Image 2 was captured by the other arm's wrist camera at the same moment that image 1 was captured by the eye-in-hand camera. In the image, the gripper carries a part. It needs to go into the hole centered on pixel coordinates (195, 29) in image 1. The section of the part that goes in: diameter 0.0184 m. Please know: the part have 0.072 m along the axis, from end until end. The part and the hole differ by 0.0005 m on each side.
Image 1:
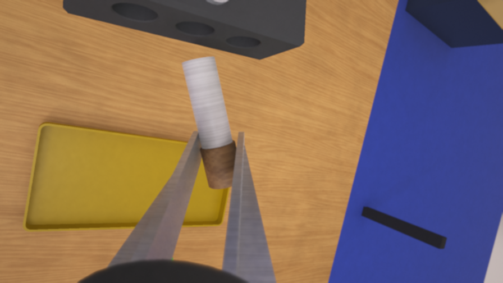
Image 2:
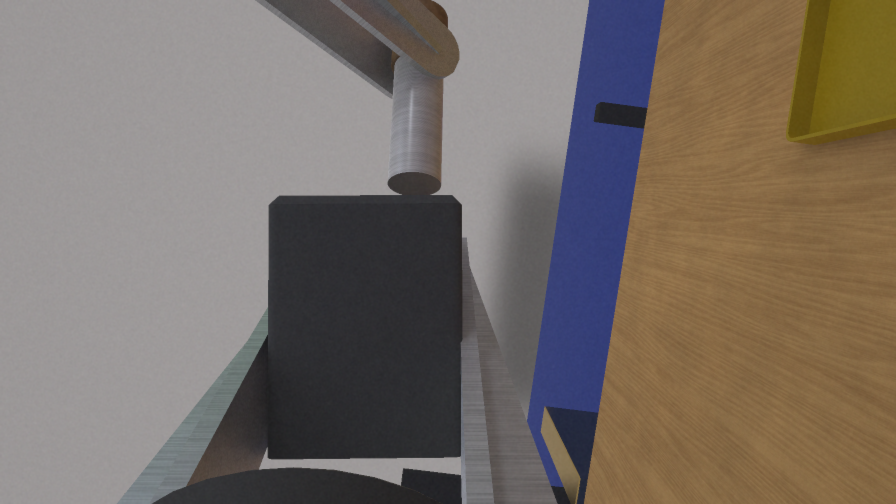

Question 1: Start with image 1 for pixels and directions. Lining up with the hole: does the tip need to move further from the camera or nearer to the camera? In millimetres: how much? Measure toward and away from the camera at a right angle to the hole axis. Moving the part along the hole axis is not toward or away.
Nearer, 12.2 mm
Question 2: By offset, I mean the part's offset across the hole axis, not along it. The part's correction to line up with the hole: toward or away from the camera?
Toward
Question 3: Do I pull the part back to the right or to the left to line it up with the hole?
left
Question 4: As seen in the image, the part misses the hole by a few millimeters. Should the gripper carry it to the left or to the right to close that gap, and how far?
To the left, 2.4 mm
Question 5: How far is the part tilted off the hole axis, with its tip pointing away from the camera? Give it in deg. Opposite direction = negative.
-9
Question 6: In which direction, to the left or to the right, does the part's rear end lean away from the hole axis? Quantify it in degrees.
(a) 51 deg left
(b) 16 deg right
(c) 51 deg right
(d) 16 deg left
b
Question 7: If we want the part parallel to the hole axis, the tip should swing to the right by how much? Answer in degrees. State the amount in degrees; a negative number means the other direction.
16
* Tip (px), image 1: (198, 60)
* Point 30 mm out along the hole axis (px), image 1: (192, 88)
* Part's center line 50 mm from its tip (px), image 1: (217, 146)
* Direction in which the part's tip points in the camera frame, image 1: [-0.20, -0.96, -0.20]
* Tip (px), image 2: (414, 184)
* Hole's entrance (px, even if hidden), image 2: (382, 218)
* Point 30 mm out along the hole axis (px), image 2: (381, 128)
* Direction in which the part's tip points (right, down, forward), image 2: [-0.01, 0.94, -0.34]
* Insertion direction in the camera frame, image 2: [0.01, 1.00, -0.03]
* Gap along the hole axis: 12.2 mm
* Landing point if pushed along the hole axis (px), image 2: (414, 220)
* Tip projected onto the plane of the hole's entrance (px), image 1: (199, 38)
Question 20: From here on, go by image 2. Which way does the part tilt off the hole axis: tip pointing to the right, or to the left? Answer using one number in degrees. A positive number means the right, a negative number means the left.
-3
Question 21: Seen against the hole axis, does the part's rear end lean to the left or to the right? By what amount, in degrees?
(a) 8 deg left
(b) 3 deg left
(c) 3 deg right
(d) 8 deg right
c
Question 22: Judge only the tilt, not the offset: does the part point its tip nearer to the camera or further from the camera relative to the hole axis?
Nearer
